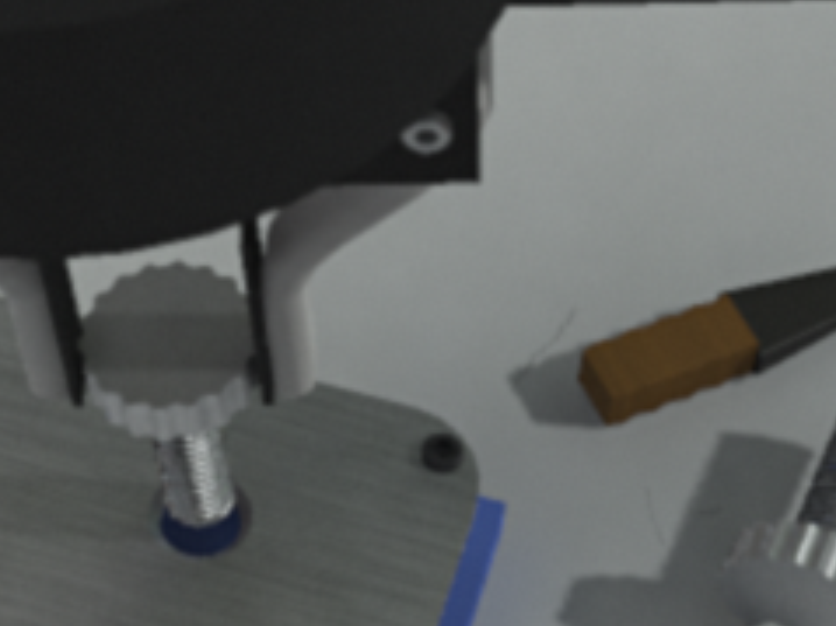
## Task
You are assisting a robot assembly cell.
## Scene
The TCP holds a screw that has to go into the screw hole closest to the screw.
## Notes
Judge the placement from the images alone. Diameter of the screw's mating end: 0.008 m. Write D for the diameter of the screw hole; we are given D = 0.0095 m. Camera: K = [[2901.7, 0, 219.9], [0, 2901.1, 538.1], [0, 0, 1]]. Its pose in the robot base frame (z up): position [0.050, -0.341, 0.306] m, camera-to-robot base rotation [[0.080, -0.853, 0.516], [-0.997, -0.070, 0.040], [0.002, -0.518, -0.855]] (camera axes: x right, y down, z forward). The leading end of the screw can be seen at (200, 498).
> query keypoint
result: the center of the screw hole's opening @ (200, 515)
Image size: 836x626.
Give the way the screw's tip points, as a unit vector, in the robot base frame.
[-0.02, -0.10, -0.99]
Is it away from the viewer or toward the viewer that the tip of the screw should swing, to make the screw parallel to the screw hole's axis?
Away
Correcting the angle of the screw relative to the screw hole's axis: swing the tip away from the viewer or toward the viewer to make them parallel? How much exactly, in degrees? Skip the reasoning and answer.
2° away
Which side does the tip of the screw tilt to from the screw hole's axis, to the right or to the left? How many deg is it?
6° right
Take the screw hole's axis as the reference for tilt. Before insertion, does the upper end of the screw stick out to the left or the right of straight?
left
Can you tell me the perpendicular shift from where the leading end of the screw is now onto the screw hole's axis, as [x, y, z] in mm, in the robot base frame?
[-0.1, 0.0, 0.0]
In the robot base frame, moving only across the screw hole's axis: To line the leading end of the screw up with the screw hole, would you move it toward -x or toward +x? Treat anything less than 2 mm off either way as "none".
none
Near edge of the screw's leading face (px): (200, 526)
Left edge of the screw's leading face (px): (166, 500)
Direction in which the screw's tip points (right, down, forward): [0.10, 0.54, 0.84]
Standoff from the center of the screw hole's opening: 4 mm
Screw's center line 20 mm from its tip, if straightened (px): (199, 399)
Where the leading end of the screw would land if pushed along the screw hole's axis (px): (200, 515)
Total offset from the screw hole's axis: 0 mm
